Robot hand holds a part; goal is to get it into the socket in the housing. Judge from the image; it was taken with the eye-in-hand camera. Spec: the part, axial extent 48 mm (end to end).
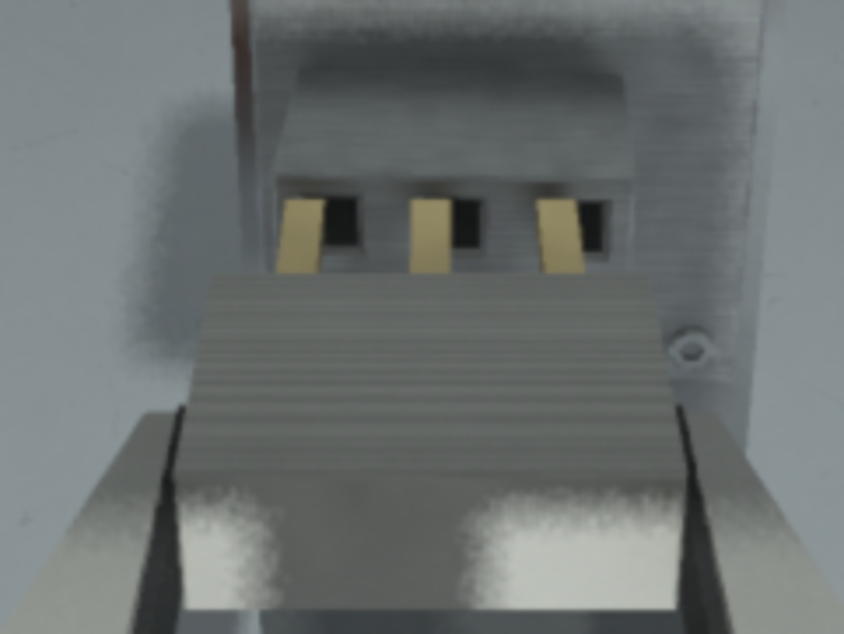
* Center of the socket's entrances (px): [452, 228]
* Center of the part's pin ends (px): [430, 215]
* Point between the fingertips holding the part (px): [430, 444]
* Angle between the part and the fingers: 0.0°
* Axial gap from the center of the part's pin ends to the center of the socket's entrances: 2.1 mm
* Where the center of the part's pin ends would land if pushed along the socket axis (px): [431, 205]
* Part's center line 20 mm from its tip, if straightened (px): [420, 323]
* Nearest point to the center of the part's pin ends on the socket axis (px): [451, 238]

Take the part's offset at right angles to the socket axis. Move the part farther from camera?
Yes

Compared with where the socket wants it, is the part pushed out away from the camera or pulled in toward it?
Pulled in

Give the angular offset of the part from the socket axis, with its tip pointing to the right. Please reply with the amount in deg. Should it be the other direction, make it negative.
-2.6

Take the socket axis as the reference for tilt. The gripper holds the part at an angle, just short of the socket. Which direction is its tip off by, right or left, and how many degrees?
Left, 2.6 degrees

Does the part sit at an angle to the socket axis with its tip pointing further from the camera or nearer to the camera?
Nearer

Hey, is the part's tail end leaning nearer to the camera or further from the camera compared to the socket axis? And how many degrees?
Further, 2.6°

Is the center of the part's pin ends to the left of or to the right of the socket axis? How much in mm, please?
Left, 2.2 mm

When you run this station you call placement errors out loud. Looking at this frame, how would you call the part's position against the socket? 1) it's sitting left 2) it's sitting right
1
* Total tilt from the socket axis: 3.7°
